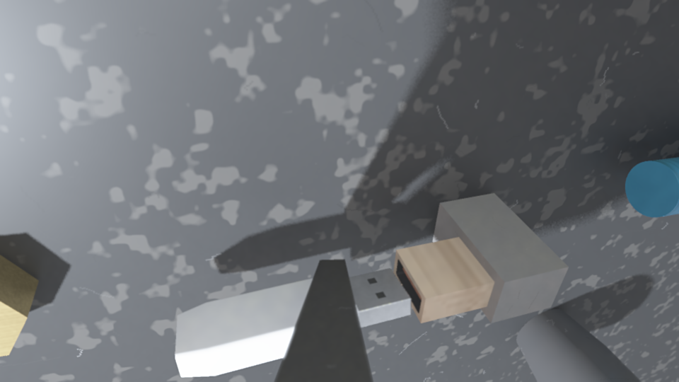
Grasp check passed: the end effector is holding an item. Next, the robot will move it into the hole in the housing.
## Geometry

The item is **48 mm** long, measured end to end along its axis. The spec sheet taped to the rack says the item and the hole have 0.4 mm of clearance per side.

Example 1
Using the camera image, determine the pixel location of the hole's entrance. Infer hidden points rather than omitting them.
[408, 285]

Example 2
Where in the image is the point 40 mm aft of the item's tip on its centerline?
[218, 334]

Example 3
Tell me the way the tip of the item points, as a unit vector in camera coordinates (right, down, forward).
[0.96, -0.18, 0.22]

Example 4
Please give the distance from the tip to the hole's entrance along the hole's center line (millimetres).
2.2 mm

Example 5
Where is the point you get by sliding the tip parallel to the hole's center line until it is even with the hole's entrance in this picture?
[409, 288]

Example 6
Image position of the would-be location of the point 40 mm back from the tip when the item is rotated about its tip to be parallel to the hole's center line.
[218, 332]

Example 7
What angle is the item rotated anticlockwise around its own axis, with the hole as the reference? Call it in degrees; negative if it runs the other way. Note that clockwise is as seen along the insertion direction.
11

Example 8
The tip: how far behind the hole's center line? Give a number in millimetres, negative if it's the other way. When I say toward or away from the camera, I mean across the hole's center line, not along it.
-0.5

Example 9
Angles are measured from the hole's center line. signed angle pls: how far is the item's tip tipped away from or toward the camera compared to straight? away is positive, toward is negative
-2°

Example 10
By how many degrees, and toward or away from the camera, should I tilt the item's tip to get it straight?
2 degrees, away from the camera.

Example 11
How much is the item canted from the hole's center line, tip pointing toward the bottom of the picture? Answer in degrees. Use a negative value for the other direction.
-1

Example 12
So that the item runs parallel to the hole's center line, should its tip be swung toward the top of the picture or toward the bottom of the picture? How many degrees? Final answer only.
Down, 1°
